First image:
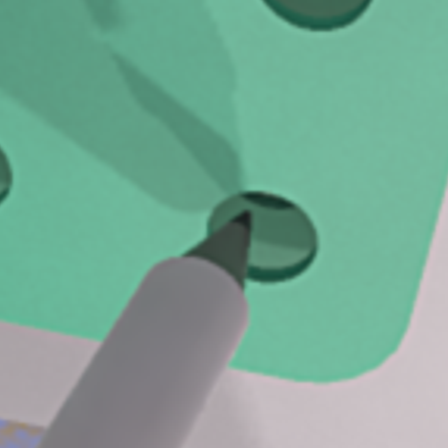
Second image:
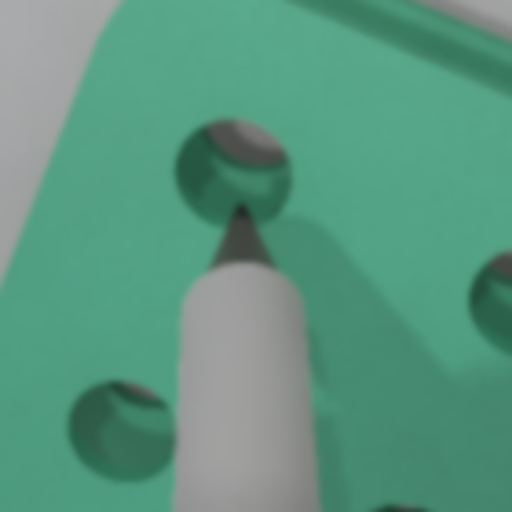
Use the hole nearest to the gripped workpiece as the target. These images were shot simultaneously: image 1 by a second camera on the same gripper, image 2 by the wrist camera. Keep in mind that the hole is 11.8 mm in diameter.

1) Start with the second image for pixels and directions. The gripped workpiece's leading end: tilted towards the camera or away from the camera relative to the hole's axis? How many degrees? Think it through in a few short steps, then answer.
Leading end at (241, 207)
30 mm back along its center line: (244, 395)
If it were straight, that would be at (185, 357)
The difference has a component of 16.3 px away from the camera
At about 10.98 px/mm, that's 16.3 / 10.98 = 1.5 mm
Its tail end leans asin(1.5 / 30) = 3° that way, so its leading end points towards the camera
Answer: 3 degrees towards
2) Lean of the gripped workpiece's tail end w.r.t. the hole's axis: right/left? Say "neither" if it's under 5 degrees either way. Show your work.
Leading end at (241, 207)
30 mm back along its center line: (244, 395)
If it were straight, that would be at (185, 357)
The difference has a component of 68.7 px right
At about 12.36 px/mm, that's 68.7 / 12.36 = 5.6 mm
Its tail end leans asin(5.6 / 30) = 11° that way, so its leading end points left
Answer: right
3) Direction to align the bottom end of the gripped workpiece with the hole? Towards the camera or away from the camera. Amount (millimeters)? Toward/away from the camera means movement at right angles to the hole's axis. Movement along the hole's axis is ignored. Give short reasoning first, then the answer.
The second image: leading end at (241, 207), hole at (233, 175)
The first image: leading end at (247, 214), hole at (262, 238)
Let g be the gap along the axis, d the offset away from the second image's camera, and s the offset to the right in the second image
s ≈ 1.8 mm
In the second image it looks 2.6 mm out along the axis: 0.41 g + 0.91 d - 0.01 s = 2.6
In the first image it looks -2.1 mm out along the axis: 0.57 g - 0.82 d = -2.1
Solving: g = 0.3 mm, d = 2.8 mm
Answer: 2.8 mm towards
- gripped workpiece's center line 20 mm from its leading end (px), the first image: (191, 311)
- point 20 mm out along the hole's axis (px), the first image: (245, 352)
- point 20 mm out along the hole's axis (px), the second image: (197, 264)
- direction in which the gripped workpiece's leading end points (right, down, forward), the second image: [-0.02, -0.35, 0.94]
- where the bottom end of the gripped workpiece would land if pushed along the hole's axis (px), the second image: (241, 206)
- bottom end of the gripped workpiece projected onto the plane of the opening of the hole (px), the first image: (247, 213)
